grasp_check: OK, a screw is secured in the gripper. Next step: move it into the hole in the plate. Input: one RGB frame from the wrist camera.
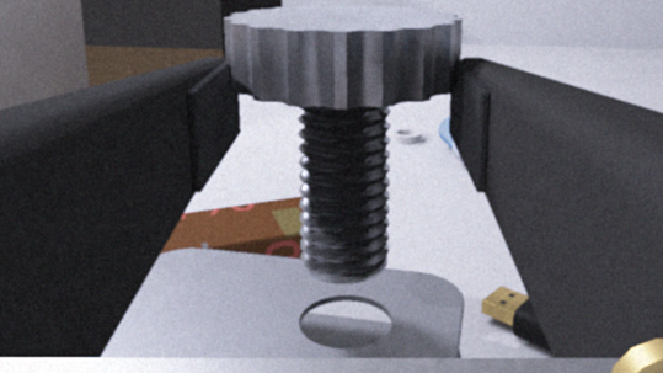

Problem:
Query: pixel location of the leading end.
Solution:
x=345, y=263
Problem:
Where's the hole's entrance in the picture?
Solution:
x=345, y=320
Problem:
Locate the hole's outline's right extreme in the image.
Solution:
x=392, y=319
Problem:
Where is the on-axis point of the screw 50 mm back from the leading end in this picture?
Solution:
x=343, y=42
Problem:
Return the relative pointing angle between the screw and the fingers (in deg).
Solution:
90 degrees
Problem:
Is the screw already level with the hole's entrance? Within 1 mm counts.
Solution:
No
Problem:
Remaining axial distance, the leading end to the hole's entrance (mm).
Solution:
14.7 mm
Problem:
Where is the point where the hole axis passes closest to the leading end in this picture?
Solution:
x=345, y=261
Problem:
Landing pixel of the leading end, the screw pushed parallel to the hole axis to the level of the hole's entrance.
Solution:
x=345, y=321
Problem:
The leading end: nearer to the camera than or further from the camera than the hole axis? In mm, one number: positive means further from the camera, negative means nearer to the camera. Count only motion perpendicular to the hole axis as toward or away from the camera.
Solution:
-0.6
